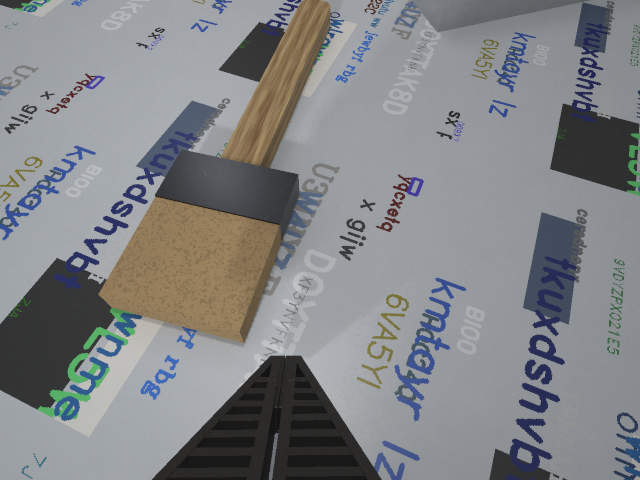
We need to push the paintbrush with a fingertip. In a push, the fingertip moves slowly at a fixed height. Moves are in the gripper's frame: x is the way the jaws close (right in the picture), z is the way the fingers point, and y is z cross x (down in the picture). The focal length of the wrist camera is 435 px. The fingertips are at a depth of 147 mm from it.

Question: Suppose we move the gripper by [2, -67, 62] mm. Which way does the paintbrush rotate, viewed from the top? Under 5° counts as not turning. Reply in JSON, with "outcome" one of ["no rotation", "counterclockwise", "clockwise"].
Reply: {"outcome": "no rotation"}

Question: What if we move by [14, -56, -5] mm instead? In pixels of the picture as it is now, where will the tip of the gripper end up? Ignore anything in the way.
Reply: [328, 201]

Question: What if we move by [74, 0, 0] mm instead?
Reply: [505, 364]
